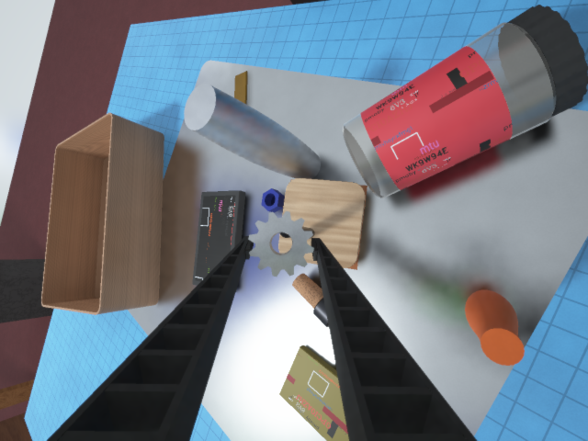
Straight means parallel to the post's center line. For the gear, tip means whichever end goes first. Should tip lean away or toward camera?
toward
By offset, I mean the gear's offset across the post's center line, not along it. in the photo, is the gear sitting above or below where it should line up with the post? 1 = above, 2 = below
2
